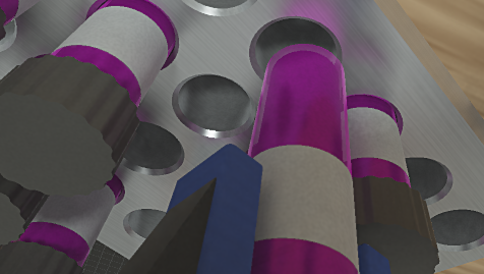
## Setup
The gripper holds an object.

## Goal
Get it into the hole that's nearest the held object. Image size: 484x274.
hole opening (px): [295, 56]
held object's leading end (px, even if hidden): [305, 74]
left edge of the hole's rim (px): [254, 53]
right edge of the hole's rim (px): [336, 60]
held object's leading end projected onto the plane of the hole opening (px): [305, 72]
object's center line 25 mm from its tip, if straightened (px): [300, 139]
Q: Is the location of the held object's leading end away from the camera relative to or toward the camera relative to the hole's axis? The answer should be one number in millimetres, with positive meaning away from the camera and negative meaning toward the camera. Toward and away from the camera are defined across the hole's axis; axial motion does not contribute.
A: +5.1
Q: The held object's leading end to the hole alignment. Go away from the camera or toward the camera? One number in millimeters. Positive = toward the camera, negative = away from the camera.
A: +5.1
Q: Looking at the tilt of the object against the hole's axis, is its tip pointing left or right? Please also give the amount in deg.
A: 0.0 degrees
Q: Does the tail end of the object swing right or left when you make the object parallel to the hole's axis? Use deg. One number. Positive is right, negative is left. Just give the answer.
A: 0.0
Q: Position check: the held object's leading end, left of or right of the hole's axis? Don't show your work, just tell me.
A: right
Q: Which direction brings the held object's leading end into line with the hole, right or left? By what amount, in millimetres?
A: left, 3.3 mm
